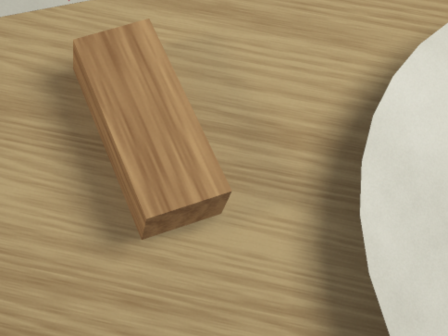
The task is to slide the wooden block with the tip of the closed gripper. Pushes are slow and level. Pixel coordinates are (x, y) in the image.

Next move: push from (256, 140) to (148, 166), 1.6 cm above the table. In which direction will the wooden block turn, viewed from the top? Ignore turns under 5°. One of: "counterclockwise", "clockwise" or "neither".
clockwise
